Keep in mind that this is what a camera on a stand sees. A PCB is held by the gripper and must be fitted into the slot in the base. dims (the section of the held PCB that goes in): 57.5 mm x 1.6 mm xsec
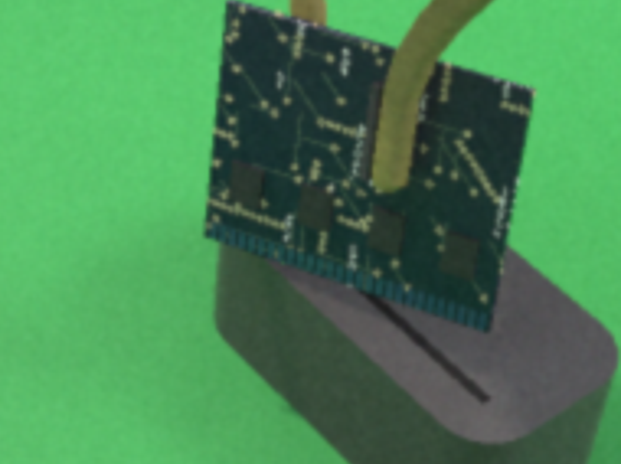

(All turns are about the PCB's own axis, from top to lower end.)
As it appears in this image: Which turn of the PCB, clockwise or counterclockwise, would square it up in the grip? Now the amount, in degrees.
Clockwise, 22.8°

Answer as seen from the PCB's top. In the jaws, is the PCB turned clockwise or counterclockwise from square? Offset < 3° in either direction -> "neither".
Counterclockwise

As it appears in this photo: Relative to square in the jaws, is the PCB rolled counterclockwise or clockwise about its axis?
Counterclockwise

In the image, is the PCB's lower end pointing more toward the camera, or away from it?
Away

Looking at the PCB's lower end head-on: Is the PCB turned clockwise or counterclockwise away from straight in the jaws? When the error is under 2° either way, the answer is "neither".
Clockwise
